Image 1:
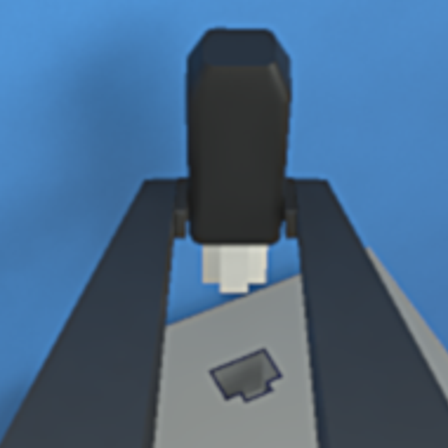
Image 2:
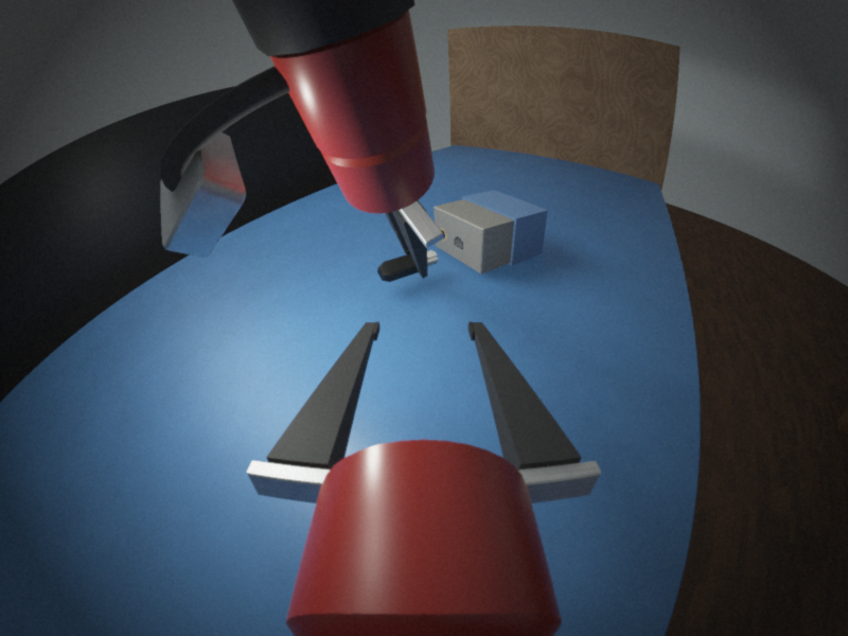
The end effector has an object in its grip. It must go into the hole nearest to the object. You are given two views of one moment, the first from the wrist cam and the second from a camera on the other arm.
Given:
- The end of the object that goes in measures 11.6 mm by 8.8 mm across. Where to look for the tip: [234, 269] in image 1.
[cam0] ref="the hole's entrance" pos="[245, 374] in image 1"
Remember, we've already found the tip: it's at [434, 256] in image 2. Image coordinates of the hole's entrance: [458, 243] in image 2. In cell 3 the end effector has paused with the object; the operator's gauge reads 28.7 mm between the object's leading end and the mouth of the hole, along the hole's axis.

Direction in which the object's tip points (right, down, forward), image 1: [-0.01, 0.67, 0.74]
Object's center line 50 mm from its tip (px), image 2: [387, 271]
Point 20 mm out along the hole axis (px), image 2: [442, 248]
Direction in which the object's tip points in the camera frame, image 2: [0.83, -0.34, 0.44]
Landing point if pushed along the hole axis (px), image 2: [458, 248]
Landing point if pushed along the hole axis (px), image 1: [233, 354]

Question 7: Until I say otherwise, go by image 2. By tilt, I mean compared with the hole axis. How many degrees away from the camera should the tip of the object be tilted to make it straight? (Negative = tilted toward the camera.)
-2°

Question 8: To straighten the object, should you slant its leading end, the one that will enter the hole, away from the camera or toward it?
toward

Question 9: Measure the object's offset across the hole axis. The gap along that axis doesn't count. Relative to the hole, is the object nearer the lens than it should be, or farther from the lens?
Farther

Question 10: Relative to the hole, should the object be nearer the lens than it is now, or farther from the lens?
Nearer

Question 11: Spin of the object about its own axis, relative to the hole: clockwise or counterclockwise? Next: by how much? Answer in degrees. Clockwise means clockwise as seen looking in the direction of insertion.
Clockwise, 26°

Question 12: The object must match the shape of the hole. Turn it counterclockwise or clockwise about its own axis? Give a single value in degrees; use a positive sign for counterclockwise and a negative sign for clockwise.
+26

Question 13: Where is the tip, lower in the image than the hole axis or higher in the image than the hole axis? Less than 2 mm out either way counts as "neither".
Lower

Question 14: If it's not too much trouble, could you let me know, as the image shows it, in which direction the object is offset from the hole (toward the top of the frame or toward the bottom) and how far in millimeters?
Toward the bottom of the frame, 4.8 mm

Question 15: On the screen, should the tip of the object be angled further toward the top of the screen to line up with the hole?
Yes

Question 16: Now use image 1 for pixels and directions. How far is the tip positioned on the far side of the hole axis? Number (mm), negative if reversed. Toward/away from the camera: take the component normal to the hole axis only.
+5.0

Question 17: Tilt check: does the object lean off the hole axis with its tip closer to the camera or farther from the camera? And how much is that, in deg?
Farther, 2°

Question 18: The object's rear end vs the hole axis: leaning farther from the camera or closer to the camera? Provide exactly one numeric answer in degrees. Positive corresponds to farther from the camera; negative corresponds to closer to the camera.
-2
